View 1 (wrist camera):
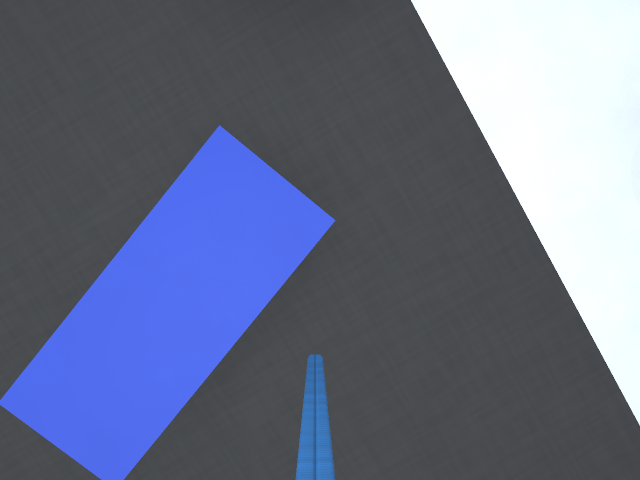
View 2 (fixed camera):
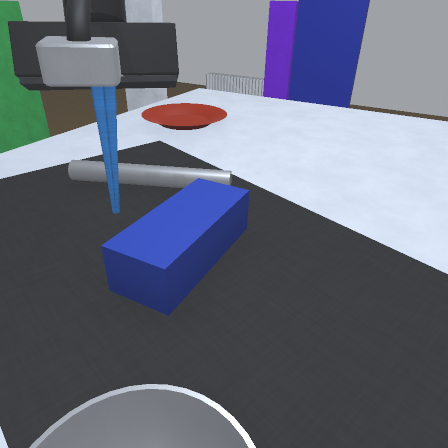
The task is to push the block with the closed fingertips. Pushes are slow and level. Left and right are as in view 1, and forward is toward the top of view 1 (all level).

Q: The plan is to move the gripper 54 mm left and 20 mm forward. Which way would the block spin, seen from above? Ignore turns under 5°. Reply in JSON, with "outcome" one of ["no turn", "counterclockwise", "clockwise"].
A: {"outcome": "no turn"}

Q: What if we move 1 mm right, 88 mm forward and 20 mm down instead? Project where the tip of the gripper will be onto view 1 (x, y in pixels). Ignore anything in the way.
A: (317, 168)

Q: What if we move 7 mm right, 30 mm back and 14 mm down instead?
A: (329, 403)

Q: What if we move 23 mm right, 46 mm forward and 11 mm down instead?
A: (363, 252)
